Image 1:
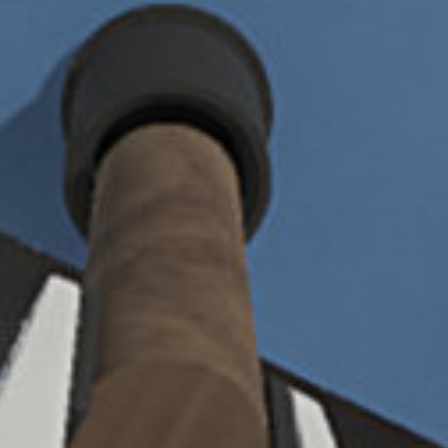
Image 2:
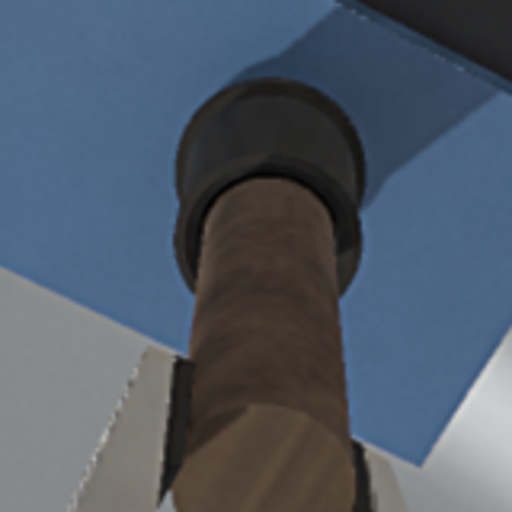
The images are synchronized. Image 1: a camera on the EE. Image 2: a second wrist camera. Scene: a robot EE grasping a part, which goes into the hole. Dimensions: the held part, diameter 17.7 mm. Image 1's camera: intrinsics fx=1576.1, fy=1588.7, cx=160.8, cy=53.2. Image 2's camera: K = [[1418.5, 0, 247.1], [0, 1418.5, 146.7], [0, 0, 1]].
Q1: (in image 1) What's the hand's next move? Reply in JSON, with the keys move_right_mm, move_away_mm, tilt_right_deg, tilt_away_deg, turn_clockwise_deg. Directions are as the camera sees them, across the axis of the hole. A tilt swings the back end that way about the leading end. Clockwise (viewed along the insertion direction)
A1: {"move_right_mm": 0.1, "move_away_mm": -1.0, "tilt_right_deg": 0, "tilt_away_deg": 0, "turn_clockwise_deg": 0}
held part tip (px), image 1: (166, 193)
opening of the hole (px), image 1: (167, 182)
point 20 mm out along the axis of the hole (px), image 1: (167, 245)
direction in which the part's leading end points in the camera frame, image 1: [0.00, -0.27, 0.96]
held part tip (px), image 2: (268, 239)
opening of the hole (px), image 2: (268, 243)
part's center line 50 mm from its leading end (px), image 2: (264, 422)
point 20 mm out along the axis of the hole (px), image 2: (266, 304)
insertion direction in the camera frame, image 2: [0.03, -0.32, 0.95]
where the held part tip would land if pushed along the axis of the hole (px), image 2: (268, 236)
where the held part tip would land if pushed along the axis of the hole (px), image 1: (166, 190)

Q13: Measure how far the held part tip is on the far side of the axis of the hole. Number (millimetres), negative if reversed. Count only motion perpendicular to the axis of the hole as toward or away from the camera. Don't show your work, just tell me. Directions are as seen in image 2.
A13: -1

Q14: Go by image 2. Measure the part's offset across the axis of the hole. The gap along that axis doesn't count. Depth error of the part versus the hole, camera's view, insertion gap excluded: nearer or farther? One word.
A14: nearer
